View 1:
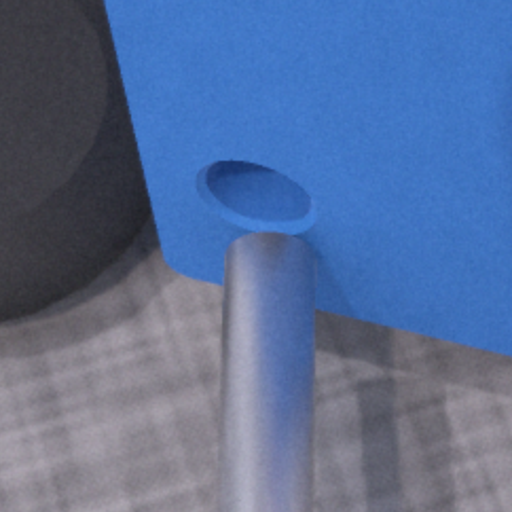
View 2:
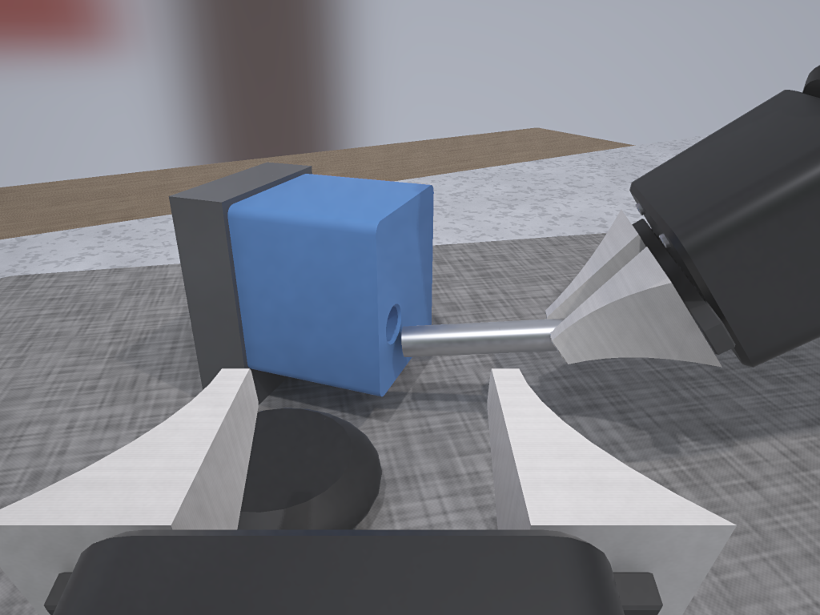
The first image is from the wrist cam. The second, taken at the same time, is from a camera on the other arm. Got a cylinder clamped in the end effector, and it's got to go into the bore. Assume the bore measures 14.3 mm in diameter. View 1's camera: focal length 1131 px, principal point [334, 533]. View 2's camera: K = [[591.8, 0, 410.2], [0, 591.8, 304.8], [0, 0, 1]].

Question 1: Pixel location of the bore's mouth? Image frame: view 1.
[256, 199]
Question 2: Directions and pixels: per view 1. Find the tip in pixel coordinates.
[270, 259]
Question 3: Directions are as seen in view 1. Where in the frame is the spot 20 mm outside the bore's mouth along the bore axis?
[214, 334]
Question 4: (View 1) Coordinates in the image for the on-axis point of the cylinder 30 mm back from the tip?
[265, 456]
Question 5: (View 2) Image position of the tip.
[404, 341]
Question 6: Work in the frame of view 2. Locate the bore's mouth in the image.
[393, 324]
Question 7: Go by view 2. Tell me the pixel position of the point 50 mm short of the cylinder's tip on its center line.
[529, 336]
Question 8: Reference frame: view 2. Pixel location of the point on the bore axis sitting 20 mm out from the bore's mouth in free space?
[441, 332]
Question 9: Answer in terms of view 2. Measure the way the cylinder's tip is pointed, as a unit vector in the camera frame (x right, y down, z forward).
[-0.99, 0.05, 0.15]
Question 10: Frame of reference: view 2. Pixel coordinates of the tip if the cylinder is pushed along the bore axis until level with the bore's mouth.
[396, 340]
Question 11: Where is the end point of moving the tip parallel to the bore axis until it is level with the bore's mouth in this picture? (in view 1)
[276, 238]
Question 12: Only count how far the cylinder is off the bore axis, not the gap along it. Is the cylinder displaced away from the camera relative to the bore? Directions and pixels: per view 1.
Yes
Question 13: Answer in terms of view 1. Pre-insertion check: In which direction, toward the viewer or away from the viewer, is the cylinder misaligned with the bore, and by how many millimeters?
Away from the viewer, 8.1 mm
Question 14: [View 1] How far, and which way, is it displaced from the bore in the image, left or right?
4.1 mm right
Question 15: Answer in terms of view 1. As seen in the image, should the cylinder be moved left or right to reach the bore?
Left
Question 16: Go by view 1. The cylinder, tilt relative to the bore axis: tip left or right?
Left
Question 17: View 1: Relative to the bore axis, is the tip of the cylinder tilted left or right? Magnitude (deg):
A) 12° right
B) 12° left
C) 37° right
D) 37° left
B
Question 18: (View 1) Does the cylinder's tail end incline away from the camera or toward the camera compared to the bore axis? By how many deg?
Toward, 9°
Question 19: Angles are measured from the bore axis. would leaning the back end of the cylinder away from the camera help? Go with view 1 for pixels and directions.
yes
